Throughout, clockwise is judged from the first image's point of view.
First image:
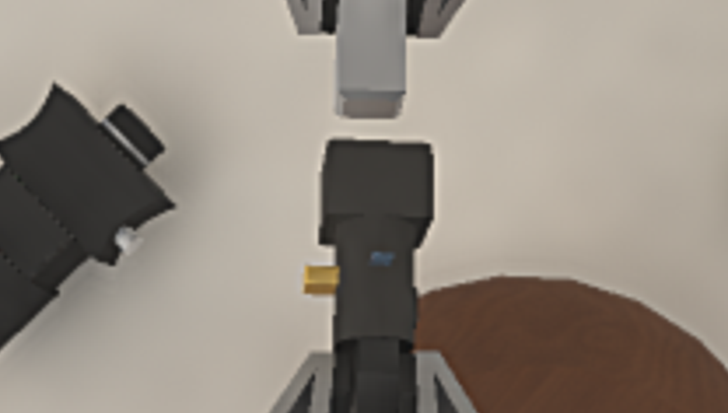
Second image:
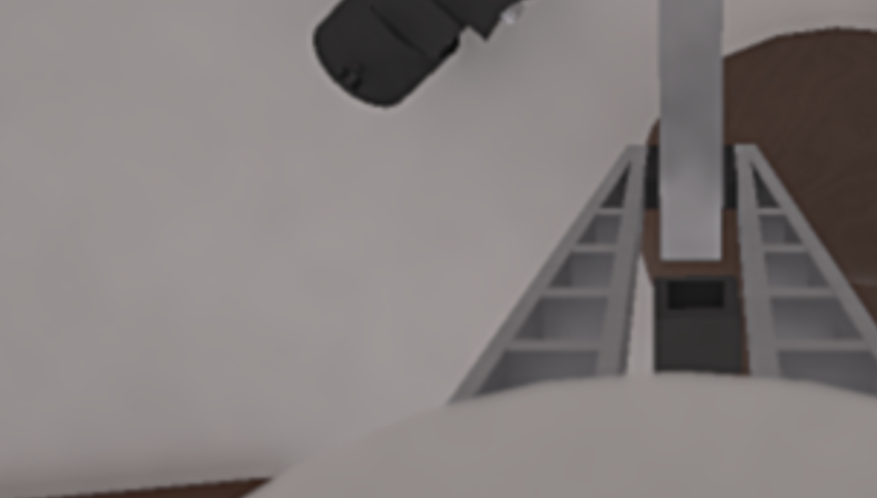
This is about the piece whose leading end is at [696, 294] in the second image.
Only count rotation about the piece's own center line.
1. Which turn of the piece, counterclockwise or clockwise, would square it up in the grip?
Counterclockwise
